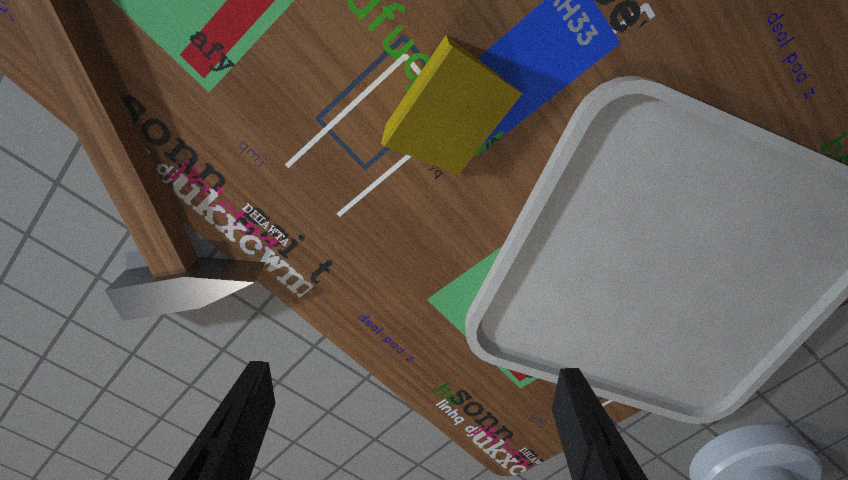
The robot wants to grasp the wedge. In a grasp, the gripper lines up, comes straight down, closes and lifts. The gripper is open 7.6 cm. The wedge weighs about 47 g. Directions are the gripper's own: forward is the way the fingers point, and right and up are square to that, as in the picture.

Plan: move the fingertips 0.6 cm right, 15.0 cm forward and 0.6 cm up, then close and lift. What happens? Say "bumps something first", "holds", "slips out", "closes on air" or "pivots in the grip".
slips out
